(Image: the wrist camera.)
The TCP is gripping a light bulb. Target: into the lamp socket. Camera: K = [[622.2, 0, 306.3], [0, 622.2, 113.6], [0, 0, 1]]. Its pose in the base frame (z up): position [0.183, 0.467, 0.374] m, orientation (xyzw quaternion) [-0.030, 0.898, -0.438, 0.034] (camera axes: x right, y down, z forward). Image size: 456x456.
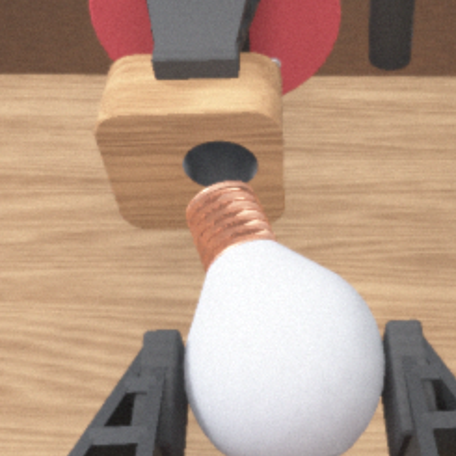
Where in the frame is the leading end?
(220, 204)
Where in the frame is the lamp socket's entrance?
(220, 166)
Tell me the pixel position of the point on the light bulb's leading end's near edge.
(221, 182)
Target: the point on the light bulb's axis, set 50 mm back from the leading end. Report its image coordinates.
(308, 418)
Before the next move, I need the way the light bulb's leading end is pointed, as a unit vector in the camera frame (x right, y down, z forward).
[-0.40, -0.67, 0.62]
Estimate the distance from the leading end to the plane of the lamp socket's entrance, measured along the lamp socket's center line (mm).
8.9 mm
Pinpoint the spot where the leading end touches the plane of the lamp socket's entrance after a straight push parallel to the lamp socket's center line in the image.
(222, 173)
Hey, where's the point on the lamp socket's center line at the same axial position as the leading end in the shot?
(218, 196)
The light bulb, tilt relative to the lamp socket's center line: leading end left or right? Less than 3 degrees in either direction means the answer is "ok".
left
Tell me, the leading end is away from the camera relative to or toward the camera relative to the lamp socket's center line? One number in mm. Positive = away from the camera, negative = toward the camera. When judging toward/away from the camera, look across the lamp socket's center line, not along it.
2.8
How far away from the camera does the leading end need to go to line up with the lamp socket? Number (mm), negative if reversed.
-2.8
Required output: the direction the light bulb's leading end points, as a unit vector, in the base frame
[0.47, -0.87, 0.16]
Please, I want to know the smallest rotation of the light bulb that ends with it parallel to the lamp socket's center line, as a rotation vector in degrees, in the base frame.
[3, -2, -21]
